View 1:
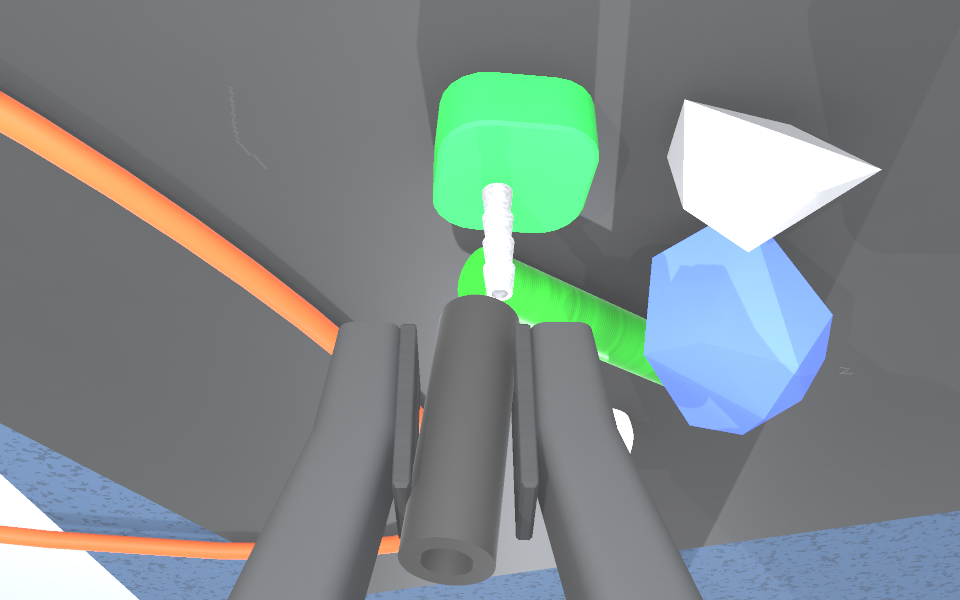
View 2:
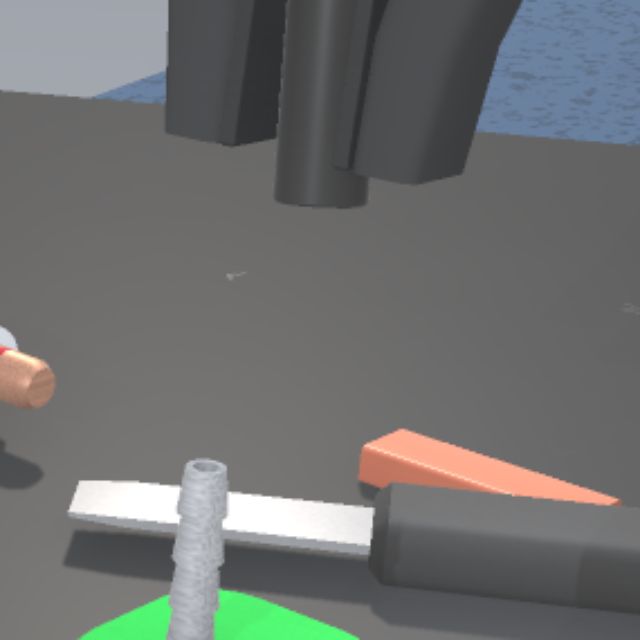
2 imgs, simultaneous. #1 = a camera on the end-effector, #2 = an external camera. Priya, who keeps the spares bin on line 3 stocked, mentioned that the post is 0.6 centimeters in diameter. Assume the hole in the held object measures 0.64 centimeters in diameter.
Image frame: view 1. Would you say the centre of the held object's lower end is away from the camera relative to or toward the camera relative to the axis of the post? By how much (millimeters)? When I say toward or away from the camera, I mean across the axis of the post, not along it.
toward, 29 mm
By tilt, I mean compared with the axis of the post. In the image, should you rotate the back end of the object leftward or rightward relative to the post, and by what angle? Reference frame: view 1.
Rightward, 6°
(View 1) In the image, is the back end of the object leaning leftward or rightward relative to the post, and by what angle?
Leftward, 6°
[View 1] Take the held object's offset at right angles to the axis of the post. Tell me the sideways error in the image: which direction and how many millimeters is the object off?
Left, 3 mm
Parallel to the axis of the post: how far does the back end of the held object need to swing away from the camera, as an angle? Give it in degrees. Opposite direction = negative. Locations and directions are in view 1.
10
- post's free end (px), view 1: (499, 293)
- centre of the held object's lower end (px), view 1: (480, 320)
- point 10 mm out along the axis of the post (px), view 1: (500, 341)
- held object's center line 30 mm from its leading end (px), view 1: (454, 507)
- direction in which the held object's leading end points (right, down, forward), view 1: [0.10, -0.73, 0.68]
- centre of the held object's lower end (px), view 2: (319, 203)
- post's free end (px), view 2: (206, 466)
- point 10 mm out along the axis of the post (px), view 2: (213, 385)
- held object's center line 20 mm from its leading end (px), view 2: (333, 33)
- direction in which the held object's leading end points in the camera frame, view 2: [-0.04, 0.98, 0.20]
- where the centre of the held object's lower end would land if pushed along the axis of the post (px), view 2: (300, 391)
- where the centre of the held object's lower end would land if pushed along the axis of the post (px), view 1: (478, 189)
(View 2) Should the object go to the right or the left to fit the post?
It should go to the left.
